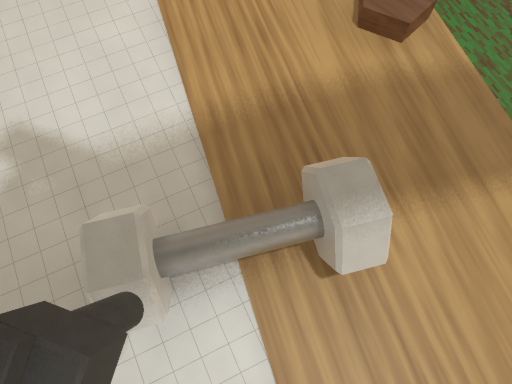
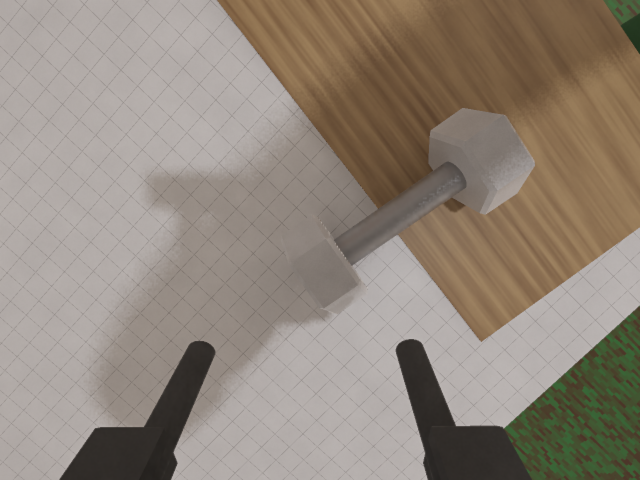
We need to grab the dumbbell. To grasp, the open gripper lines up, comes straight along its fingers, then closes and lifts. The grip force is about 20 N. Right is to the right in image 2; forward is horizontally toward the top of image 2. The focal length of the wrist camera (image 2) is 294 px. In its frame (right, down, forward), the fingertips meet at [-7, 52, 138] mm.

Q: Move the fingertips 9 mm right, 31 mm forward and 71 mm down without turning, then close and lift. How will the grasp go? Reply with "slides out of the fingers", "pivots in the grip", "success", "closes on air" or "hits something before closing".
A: slides out of the fingers

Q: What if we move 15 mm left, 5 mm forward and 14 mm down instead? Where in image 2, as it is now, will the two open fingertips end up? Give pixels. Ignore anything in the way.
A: [196, 328] and [360, 327]

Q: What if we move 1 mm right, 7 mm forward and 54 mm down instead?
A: [247, 302] and [377, 300]
